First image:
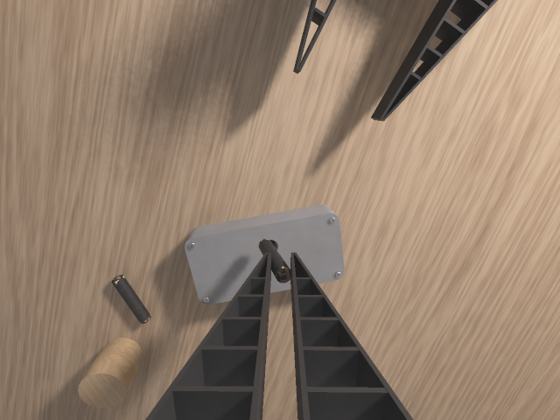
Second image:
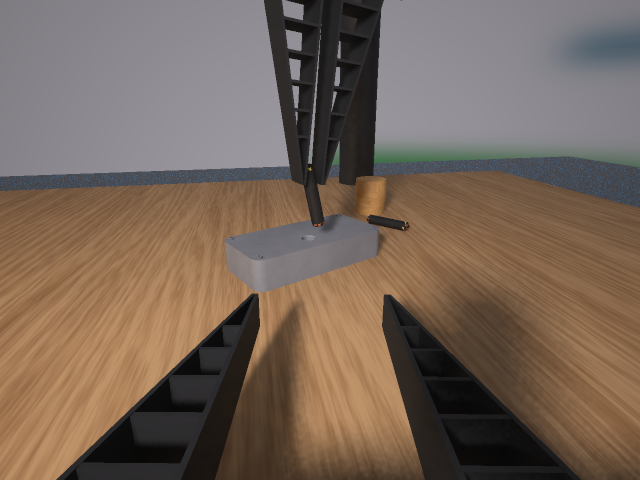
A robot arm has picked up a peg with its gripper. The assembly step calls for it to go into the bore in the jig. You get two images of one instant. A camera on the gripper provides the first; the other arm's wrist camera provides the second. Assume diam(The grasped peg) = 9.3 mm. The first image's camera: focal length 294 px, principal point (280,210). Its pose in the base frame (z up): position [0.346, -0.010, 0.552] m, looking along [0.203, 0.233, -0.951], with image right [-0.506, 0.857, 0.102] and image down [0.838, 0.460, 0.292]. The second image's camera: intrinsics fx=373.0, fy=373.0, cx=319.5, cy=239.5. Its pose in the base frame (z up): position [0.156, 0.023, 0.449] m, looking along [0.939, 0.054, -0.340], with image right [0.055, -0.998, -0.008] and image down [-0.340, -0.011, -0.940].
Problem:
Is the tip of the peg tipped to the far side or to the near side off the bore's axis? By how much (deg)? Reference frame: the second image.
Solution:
4 degrees to the far side
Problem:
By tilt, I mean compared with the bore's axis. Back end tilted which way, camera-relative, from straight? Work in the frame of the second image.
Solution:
Toward the camera.
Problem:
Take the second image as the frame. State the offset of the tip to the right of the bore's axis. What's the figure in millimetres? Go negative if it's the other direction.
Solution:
7
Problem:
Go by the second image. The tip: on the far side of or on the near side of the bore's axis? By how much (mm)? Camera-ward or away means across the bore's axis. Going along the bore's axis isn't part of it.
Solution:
4 mm to the near side
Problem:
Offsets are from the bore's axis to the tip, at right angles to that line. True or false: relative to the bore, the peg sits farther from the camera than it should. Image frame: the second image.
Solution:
False
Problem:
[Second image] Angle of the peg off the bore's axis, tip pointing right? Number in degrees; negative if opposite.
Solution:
11
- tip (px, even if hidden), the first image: (264,244)
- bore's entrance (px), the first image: (270,246)
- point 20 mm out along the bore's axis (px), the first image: (272,259)
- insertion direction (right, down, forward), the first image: [-0.10, -0.29, 0.95]
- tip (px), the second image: (318,225)
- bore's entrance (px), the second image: (308,237)
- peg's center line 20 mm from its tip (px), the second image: (313,199)
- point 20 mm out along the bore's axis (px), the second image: (308,211)
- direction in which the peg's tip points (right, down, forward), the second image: [0.19, 0.89, 0.41]
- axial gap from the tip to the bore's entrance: 11 mm
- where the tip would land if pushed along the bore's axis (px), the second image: (318,239)
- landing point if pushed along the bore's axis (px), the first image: (263,238)
